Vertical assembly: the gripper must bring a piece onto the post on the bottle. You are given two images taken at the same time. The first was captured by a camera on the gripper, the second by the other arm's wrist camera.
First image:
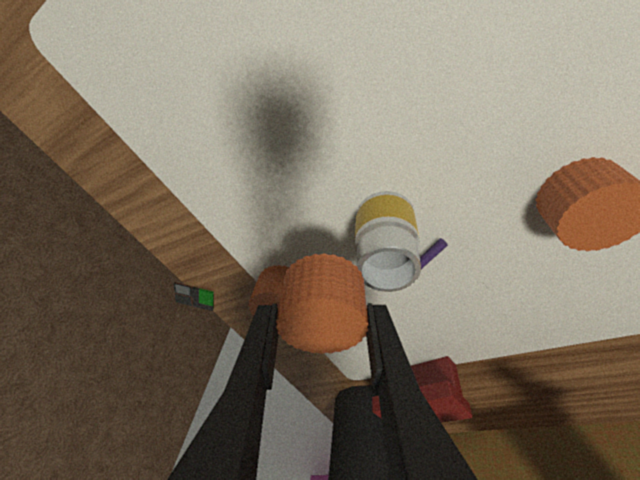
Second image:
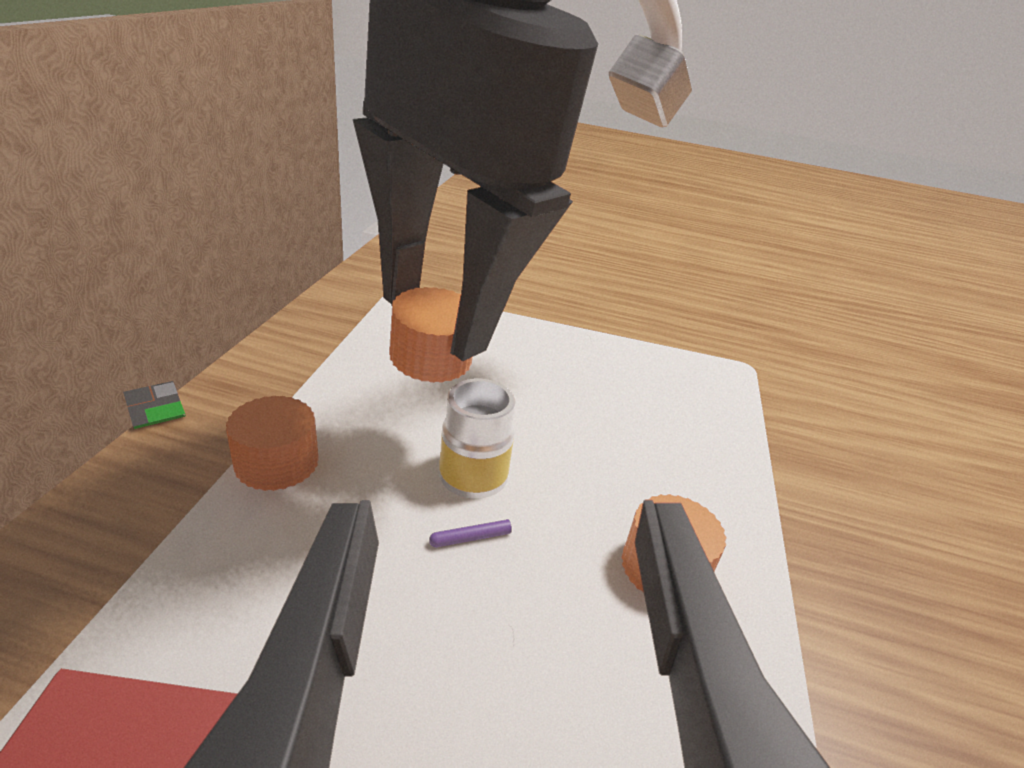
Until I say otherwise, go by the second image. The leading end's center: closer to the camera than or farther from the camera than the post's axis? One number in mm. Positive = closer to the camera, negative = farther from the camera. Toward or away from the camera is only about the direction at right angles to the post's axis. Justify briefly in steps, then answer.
The second image: leading end at (430, 356), post at (481, 397)
The first image: leading end at (323, 283), post at (388, 271)
Let g be the gap along the axis, d the offset away from the second image's camera, and s the offset to the right in the second image
s ≈ -24.8 mm
In the second image it looks 16.8 mm out along the axis: 0.8 g + 0.59 d + 0.03 s = 16.8
In the first image it looks 4.7 mm out along the axis: 0.7 g - 0.59 d - 0.41 s = 4.7
Solving: g = 8.1 mm, d = 18.8 mm
Answer: -18.8

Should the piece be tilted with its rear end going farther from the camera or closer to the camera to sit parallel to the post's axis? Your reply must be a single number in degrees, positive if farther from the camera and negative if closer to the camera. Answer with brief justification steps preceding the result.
If it were straight, the piece would be seen about 57° from end-on
It's seen about 53° from end-on
Its rear end leans 57 - 53 = 4° closer to the camera, so its leading end points farther from the camera
Answer: 4

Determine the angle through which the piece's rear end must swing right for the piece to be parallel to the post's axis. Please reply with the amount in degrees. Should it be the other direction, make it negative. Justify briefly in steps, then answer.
Leading end at (430, 356)
20 mm back along its center line: (434, 321)
If it were straight, that would be at (432, 319)
The difference has a component of 2.7 px right
At about 2.23 px/mm, that's 2.7 / 2.23 = 1.2 mm
Its rear end leans asin(1.2 / 20) = 3° that way, so its leading end points left
Answer: -3

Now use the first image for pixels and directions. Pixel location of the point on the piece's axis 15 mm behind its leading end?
(322, 308)

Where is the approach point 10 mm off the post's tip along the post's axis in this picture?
(389, 286)

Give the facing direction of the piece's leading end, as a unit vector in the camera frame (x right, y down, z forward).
[0.03, -0.64, 0.76]

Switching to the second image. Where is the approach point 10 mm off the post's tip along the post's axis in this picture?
(483, 379)

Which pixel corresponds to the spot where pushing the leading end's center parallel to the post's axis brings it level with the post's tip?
(430, 370)

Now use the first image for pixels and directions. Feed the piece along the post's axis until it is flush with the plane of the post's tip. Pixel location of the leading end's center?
(325, 272)
